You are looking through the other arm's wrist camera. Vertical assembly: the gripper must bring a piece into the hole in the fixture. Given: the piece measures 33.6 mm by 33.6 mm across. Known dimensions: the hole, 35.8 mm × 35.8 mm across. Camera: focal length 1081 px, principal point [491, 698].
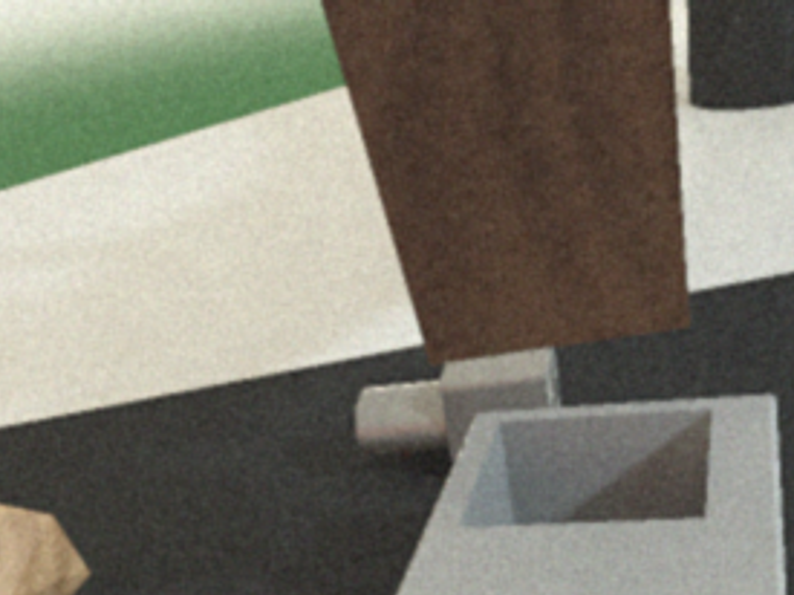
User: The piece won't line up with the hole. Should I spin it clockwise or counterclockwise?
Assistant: Spin it 6° clockwise.
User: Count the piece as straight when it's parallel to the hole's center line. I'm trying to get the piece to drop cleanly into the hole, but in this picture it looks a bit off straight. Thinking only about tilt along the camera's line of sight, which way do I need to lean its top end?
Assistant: Away from the camera
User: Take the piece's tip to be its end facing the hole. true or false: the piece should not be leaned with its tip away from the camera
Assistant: true
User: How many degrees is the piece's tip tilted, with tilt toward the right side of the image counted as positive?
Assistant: 3°
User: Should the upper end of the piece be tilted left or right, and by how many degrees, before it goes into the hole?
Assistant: Right, 3 degrees
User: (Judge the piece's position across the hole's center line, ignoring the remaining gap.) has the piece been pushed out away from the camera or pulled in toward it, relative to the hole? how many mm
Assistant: pulled in toward the camera, 2 mm
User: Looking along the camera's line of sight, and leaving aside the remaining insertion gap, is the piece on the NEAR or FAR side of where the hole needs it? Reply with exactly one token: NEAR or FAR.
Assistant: NEAR
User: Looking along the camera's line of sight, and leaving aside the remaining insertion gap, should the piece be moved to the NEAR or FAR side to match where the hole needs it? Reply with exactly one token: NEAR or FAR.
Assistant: FAR
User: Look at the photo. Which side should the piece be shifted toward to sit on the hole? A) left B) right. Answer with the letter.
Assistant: B
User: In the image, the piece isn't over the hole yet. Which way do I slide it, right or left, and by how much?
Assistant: Right, 2 mm
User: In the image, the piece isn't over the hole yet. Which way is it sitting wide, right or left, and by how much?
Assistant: Left, 2 mm
